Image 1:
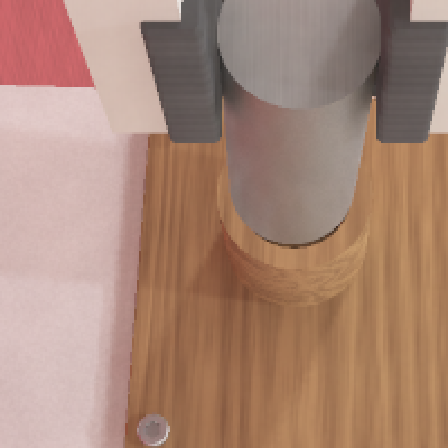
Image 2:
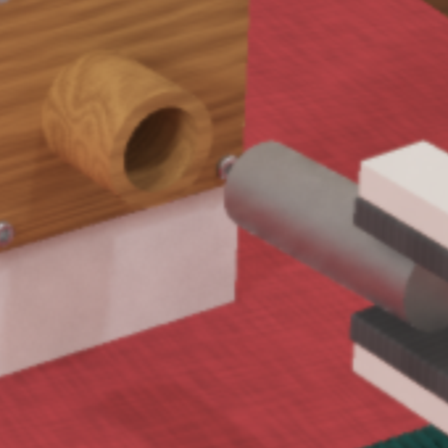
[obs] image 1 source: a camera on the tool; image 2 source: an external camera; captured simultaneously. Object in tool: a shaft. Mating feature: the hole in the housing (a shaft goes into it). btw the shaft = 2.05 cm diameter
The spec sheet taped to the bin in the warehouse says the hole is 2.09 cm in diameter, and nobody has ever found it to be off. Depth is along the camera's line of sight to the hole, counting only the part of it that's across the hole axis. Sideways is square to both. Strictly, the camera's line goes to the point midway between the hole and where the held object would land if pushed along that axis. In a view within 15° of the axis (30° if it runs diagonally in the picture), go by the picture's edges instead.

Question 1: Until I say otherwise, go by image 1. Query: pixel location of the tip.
[292, 184]
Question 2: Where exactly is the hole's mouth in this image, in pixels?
[294, 193]
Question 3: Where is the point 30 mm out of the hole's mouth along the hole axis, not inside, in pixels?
[292, 134]
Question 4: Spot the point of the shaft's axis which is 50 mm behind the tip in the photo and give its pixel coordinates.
[298, 62]
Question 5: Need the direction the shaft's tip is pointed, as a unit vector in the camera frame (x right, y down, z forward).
[-0.03, 0.33, 0.94]
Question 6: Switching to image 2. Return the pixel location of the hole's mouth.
[161, 149]
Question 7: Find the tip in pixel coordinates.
[260, 185]
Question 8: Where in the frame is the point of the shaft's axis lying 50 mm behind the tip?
[411, 268]
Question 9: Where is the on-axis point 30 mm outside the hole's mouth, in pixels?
[241, 199]
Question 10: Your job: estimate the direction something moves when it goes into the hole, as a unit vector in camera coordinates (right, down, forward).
[-0.51, -0.37, 0.78]
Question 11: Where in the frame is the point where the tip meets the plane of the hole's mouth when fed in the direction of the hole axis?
[188, 140]
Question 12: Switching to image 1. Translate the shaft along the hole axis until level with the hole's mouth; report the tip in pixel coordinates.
[294, 233]
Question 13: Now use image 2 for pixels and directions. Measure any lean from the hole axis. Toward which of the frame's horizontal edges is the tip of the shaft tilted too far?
Toward the bottom edge
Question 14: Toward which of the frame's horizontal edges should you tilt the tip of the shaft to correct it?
Toward the top edge
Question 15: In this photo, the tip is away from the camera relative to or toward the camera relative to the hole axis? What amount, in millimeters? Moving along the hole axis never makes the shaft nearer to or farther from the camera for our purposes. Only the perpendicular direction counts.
away, 5.8 mm
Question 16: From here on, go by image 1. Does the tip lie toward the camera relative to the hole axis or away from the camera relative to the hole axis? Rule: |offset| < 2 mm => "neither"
toward
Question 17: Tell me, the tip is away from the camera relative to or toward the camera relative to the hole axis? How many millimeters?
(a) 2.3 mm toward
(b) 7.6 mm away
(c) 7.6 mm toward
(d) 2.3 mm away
c
